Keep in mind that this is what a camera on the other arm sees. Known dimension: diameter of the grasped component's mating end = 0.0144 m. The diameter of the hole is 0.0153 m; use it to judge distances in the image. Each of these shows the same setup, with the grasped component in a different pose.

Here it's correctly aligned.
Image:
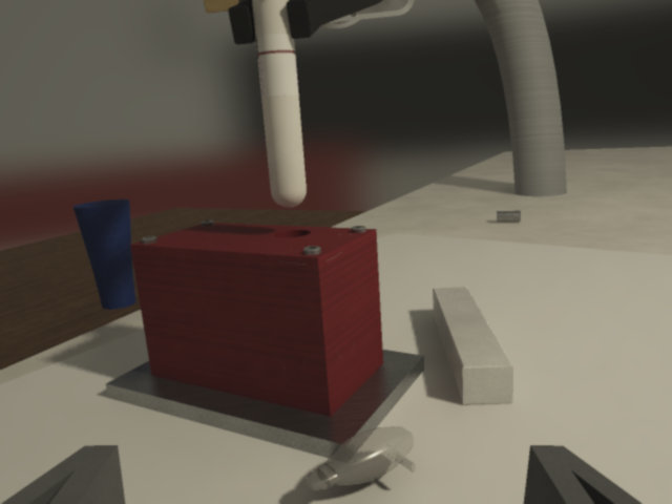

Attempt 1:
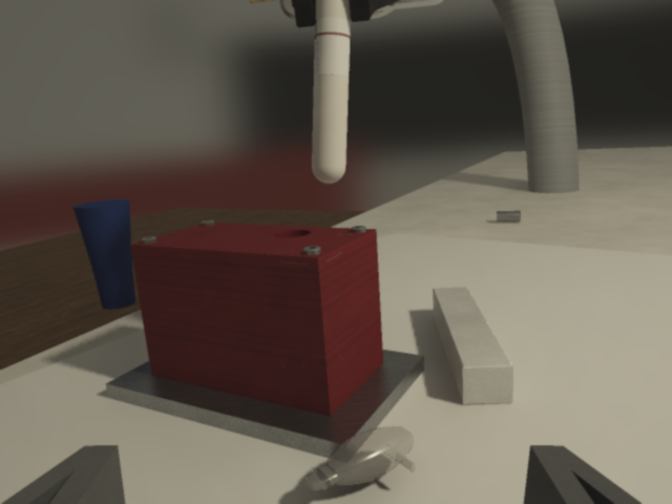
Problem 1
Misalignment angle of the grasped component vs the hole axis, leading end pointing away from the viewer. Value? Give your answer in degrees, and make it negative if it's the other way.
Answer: -5
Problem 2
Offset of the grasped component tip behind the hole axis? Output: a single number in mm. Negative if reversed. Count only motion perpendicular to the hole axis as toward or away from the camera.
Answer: 11.3
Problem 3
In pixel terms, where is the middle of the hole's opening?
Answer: (292, 233)
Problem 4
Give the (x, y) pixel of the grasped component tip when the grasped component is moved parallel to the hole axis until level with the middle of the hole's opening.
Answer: (331, 225)

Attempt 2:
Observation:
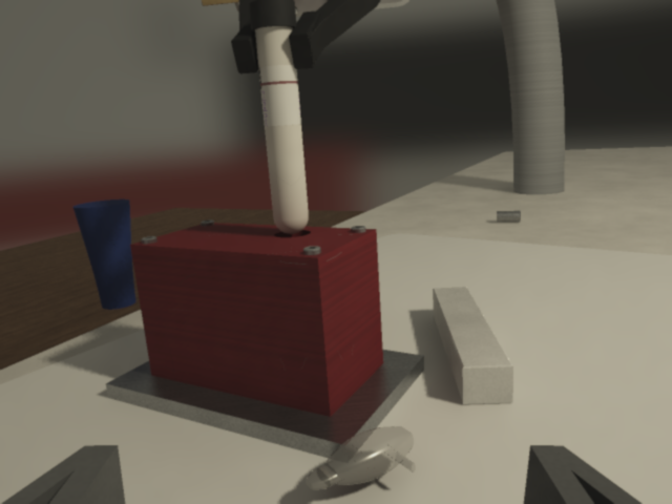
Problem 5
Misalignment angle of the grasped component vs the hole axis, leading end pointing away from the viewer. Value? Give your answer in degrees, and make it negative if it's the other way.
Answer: 0
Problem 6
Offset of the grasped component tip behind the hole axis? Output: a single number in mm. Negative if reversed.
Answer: 0.0
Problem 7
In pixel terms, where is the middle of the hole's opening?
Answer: (292, 233)
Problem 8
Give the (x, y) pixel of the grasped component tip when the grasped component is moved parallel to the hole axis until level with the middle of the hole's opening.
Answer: (292, 233)

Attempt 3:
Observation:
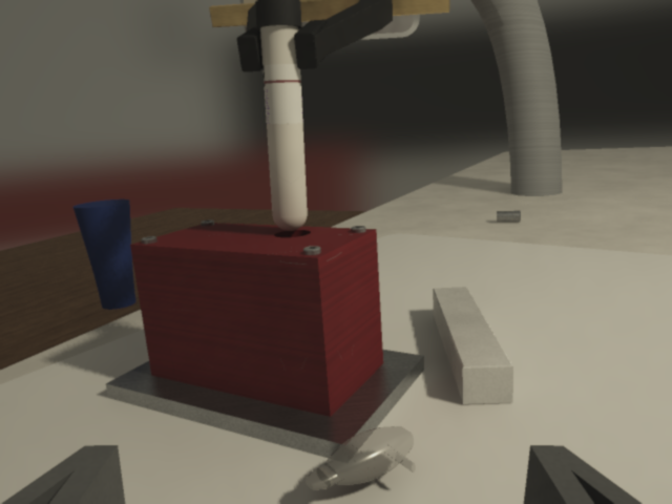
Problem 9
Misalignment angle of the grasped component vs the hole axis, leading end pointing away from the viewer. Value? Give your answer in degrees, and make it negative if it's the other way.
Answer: 1
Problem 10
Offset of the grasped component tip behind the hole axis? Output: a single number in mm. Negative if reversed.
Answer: 2.9
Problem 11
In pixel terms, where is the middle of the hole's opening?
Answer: (292, 233)
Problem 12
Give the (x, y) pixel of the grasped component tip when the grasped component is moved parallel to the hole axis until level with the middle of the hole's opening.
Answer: (290, 232)

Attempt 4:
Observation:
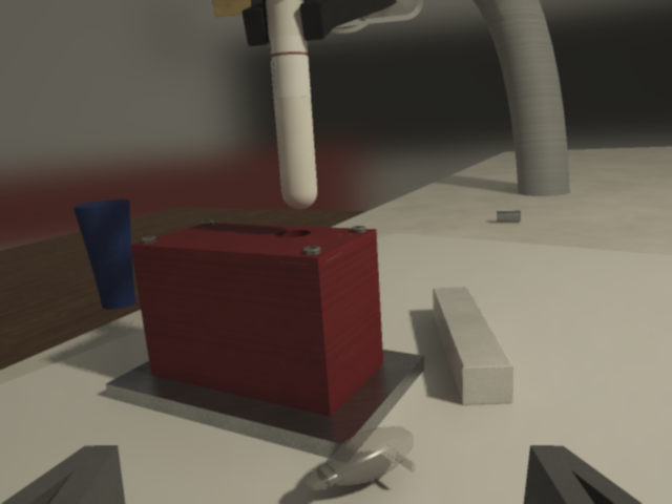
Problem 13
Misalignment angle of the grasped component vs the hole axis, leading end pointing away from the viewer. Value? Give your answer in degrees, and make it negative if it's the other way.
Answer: -2
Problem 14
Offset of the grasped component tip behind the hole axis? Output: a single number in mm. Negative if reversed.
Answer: -1.2
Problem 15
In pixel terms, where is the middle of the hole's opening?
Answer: (292, 233)
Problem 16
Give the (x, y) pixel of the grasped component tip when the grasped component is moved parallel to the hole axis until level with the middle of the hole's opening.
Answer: (302, 233)

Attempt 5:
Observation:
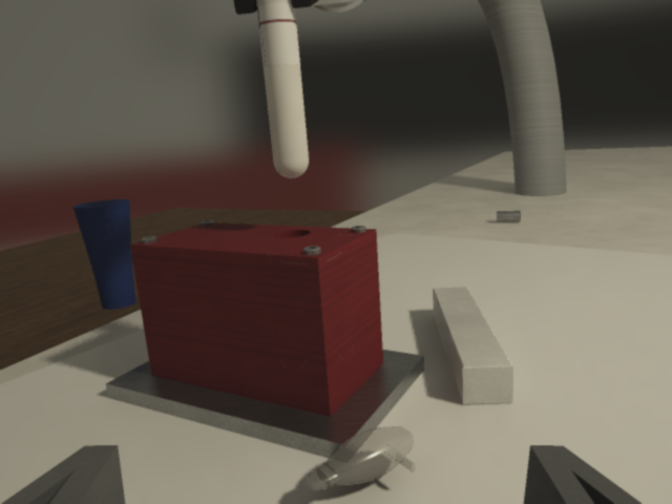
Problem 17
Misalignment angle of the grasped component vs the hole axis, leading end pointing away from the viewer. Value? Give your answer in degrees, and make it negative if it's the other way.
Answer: -1
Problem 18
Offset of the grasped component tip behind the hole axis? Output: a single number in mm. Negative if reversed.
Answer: 3.8
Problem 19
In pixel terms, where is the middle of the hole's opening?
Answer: (292, 233)
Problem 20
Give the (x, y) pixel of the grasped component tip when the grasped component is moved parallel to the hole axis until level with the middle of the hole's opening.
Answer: (297, 231)

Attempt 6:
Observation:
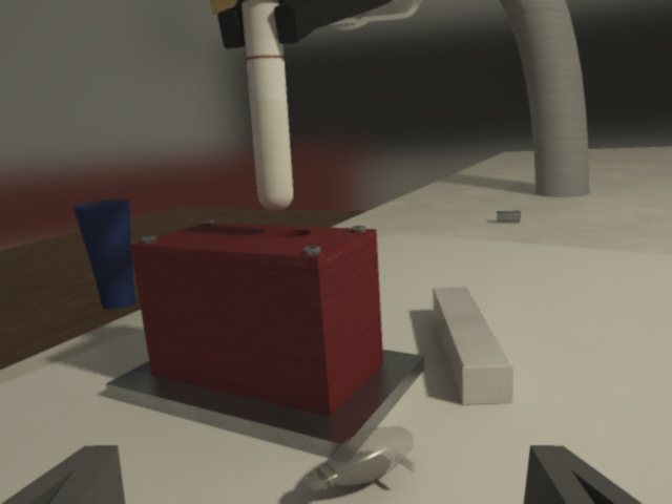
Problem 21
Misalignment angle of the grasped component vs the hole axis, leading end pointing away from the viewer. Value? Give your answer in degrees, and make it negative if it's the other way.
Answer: 0
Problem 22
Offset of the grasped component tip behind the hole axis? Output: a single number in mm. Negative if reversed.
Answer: 1.4
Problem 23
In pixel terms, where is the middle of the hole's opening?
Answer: (292, 233)
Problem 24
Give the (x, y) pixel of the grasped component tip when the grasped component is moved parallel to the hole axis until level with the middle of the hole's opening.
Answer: (279, 234)

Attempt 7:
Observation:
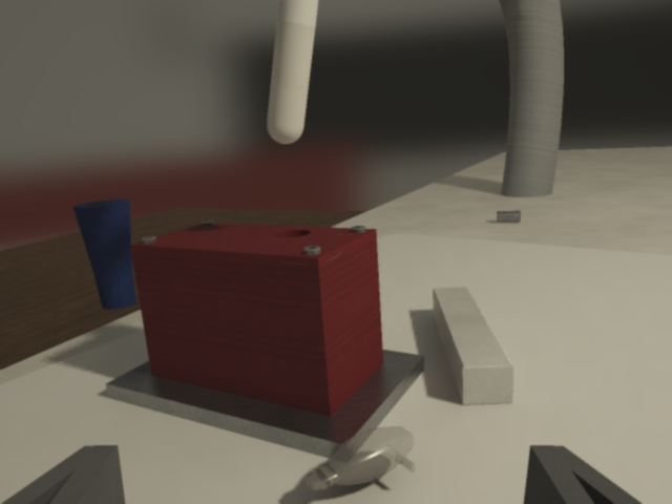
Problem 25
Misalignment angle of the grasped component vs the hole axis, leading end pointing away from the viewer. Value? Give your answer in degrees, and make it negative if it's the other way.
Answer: 3
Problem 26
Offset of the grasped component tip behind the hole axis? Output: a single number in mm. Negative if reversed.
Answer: -1.5
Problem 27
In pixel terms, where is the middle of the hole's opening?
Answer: (292, 233)
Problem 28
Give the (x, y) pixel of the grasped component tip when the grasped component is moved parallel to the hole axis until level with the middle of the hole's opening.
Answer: (291, 234)
